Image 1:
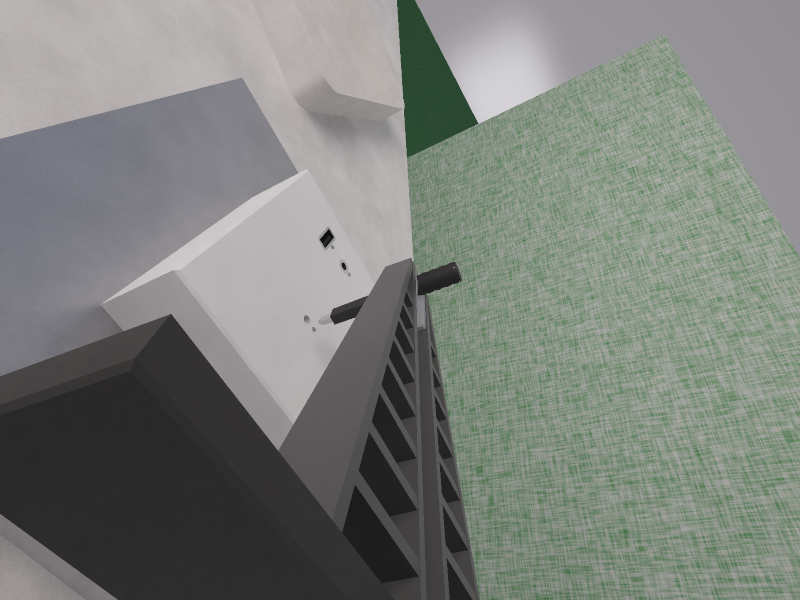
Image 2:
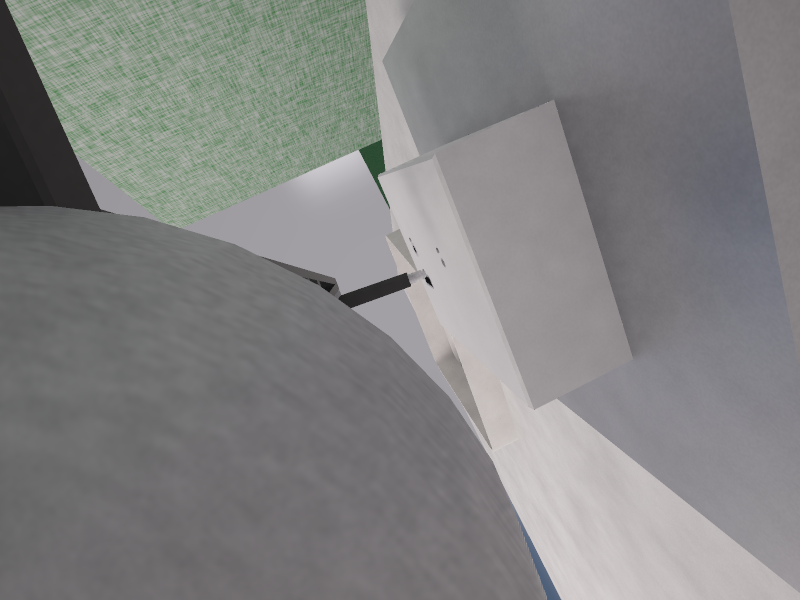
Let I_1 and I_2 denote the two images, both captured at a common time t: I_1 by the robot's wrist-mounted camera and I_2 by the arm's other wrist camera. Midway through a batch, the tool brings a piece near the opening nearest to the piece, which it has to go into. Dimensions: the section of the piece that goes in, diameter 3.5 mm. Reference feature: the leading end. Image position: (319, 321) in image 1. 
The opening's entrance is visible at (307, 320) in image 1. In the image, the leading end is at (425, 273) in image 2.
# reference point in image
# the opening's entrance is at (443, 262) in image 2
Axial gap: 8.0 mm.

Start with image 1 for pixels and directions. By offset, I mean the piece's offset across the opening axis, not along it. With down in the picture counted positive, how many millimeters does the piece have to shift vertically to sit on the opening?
-2.2 mm
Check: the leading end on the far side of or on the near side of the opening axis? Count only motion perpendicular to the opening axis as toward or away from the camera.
near side
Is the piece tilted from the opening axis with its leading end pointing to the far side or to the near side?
near side
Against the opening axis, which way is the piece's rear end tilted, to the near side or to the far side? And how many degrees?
far side, 10.7°
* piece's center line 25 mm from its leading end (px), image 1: (378, 300)
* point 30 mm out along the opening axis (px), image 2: (366, 298)
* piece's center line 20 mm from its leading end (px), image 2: (371, 292)
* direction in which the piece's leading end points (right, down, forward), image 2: [0.94, -0.33, -0.07]
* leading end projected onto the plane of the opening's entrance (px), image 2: (446, 263)
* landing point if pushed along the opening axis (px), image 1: (302, 327)
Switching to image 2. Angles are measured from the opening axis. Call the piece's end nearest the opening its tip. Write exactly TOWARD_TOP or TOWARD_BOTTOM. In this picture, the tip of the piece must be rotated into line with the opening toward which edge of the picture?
TOWARD_TOP
